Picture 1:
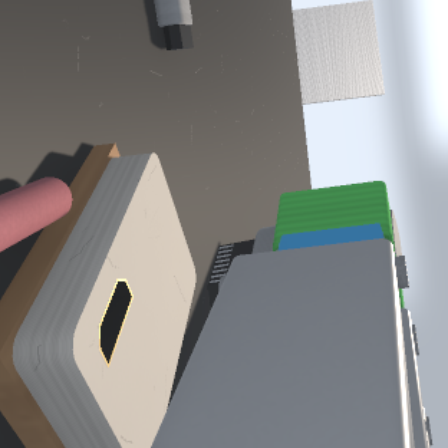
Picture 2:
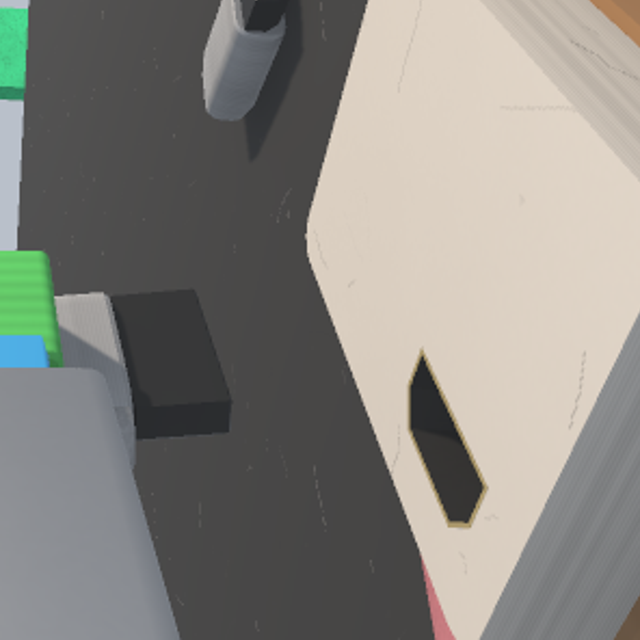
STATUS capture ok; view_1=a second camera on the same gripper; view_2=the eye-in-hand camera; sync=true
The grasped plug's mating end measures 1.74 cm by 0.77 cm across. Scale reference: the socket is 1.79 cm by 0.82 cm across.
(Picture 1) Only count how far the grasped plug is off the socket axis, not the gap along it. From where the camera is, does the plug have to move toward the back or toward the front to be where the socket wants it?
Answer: front

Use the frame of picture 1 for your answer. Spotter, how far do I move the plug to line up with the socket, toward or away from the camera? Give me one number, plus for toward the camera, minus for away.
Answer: +6.0 mm

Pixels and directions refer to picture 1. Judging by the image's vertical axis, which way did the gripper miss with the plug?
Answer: Up

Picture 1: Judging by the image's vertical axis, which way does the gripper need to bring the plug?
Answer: Down

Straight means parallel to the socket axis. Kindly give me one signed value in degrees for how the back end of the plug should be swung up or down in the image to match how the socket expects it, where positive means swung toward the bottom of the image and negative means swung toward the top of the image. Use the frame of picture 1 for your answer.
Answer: +3°

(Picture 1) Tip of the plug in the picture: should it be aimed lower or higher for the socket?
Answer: higher

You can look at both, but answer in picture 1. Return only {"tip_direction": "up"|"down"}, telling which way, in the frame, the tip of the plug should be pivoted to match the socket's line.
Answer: {"tip_direction": "up"}

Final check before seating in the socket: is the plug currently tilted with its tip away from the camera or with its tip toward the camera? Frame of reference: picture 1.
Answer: It is tilted with its tip 9° away from the camera.

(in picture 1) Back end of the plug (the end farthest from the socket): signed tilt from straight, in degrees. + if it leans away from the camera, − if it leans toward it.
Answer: -9°
